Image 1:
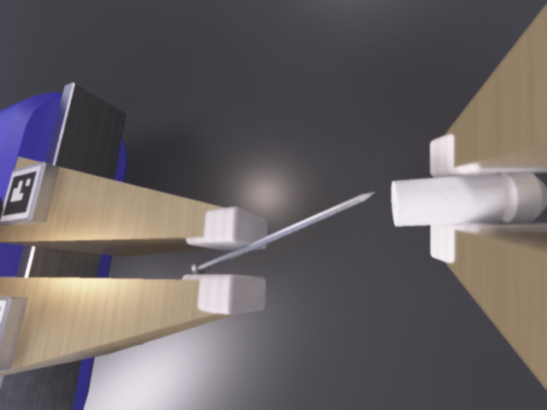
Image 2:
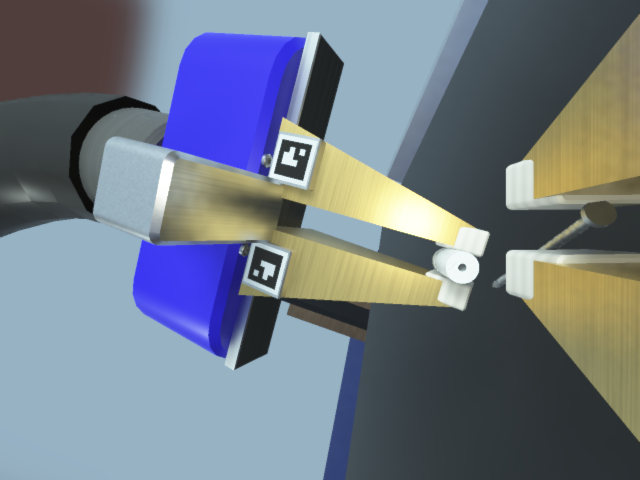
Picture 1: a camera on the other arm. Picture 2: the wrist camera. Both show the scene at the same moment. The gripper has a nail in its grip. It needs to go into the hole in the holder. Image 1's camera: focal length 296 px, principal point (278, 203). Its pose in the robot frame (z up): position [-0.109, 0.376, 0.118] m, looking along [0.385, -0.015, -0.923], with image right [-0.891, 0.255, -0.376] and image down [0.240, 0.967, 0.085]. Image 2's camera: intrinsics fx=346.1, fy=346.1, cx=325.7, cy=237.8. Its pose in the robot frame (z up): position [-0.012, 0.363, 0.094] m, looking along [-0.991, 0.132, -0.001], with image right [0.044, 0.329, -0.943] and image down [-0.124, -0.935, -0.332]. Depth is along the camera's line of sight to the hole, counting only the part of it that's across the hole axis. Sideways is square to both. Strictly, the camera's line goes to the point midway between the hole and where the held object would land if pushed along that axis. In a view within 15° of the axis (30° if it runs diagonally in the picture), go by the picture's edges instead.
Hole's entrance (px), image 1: (394, 203)
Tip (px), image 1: (374, 192)
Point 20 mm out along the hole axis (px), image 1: (296, 208)
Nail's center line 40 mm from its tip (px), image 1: (222, 259)
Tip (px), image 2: (493, 286)
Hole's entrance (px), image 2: (462, 267)
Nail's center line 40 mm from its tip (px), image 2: (572, 231)
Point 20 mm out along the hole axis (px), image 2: (485, 276)
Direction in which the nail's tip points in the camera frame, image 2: [0.13, 0.35, 0.93]
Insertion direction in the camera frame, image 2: [0.13, -0.02, 0.99]
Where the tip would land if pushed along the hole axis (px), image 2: (488, 285)
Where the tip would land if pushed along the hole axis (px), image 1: (389, 191)
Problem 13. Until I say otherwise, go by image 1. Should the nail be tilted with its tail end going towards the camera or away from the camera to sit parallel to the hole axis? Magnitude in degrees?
Away, 6 deg
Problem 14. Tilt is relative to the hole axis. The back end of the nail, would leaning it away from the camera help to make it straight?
Yes
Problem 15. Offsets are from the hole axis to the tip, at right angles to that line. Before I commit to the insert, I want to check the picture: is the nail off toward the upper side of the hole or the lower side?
It's off toward the upper side in the picture.
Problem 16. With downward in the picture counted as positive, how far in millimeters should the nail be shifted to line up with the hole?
+2.6 mm
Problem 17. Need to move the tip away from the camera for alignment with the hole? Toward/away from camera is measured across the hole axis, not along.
No
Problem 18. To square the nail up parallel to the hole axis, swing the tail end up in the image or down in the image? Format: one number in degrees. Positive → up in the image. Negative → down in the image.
21
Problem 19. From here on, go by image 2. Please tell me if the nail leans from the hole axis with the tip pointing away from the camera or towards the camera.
Away
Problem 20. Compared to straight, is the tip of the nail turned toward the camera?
No
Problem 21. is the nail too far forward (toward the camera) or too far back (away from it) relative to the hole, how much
too far back, 8.4 mm
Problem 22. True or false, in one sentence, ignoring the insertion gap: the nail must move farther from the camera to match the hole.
False, it must not move farther from the camera.
